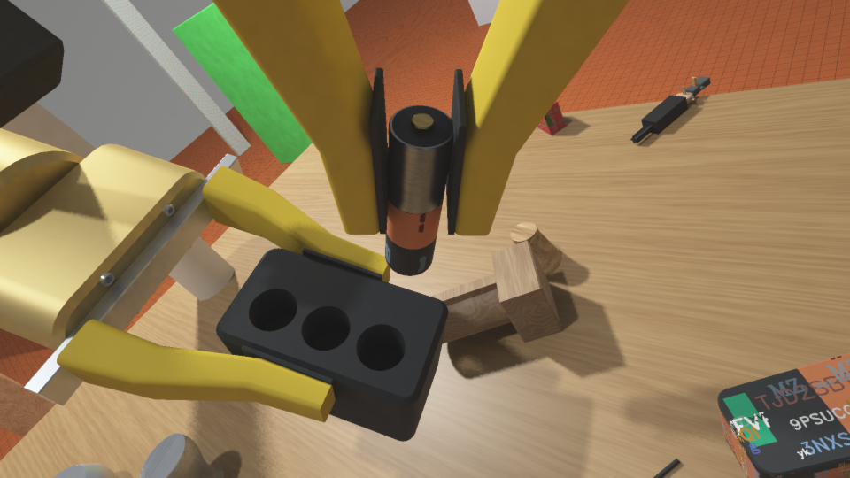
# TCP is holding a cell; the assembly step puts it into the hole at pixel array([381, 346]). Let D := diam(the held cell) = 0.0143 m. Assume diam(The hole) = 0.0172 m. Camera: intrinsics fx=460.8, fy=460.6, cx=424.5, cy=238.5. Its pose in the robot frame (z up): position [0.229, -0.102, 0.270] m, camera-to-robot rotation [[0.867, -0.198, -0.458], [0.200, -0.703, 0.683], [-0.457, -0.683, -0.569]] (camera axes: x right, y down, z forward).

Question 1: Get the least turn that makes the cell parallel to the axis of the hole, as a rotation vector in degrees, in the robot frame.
[0, -2, 0]

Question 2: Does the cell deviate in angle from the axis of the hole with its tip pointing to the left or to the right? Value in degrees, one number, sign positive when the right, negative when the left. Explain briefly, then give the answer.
Tip at x=409, y=256
50 mm back along its center line: x=422, y=125
If it were straight, that would be at x=413, y=125
The difference has a component of 8.5 px to the right
At about 4.7 px/mm, that's 8.5 / 4.7 = 1.8 mm
Its rear end leans asin(1.8 / 50) = 2° that way, so its tip points to the left
Answer: -2

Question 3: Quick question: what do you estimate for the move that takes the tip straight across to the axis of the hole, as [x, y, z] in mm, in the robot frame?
[-5.9, -14.6, 1.5]

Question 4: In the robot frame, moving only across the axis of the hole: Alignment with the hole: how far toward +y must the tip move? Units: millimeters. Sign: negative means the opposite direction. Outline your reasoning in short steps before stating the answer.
Move to the right ≈ -9.3 mm, along [0.84, 0.26, -0.49]
Move away from the viewer ≈ -12.8 mm, along [-0.15, 0.96, 0.24]
y: -9.3 × 0.26 + -12.8 × 0.96 = -14.7 mm
Answer: -14.7

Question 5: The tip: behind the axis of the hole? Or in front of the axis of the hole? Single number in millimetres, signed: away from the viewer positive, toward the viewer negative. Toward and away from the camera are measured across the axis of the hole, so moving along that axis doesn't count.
+12.8

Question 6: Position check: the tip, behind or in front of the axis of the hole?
Behind

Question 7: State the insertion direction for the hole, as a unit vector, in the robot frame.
[-0.53, 0.13, -0.84]
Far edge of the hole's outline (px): x=381, y=324
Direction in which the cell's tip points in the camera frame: [-0.08, 0.59, 0.80]
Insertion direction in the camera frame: [-0.05, 0.59, 0.81]
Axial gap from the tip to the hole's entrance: 36.9 mm
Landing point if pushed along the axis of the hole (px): x=407, y=312
